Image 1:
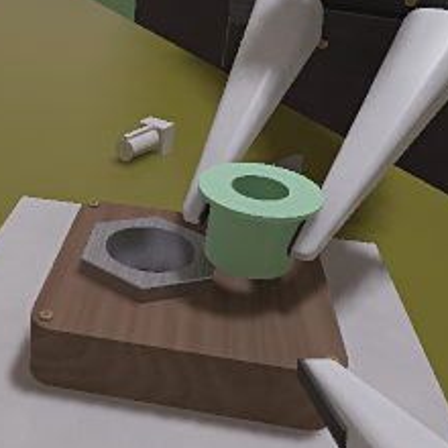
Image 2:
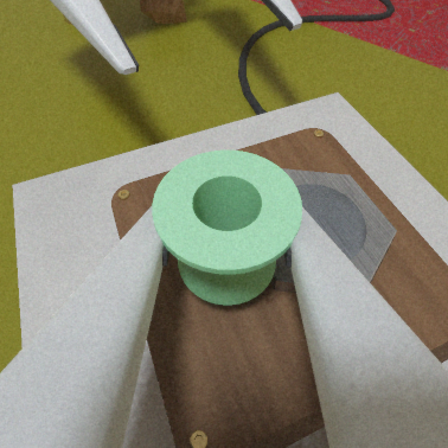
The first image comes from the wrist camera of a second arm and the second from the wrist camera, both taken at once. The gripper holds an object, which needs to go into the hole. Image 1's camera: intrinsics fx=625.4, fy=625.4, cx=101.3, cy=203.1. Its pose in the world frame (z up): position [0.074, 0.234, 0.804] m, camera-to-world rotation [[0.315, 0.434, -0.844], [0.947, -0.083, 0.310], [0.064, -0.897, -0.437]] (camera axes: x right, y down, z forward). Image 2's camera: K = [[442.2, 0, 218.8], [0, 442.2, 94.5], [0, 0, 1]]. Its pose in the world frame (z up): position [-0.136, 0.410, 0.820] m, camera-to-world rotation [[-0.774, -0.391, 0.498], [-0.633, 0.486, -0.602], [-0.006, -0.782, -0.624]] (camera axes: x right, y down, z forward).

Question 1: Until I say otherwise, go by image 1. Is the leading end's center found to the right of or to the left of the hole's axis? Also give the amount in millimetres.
34.2 mm right
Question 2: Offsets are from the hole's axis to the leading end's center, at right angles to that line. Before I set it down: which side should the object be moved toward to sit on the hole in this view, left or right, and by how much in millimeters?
Left, 34.2 millimeters
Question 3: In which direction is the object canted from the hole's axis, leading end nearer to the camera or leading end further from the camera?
further
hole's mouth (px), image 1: (150, 248)
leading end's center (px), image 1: (247, 254)
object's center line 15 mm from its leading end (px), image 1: (254, 217)
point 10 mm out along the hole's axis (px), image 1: (153, 223)
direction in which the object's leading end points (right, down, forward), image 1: [-0.05, 0.89, 0.46]
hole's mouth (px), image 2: (317, 221)
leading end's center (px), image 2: (226, 257)
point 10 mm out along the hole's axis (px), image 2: (321, 202)
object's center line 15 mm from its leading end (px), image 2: (226, 227)
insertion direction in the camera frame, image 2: [0.01, 0.78, 0.62]
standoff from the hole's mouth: 2.0 mm
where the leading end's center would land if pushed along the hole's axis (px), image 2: (226, 260)
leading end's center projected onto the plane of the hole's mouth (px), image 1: (246, 259)
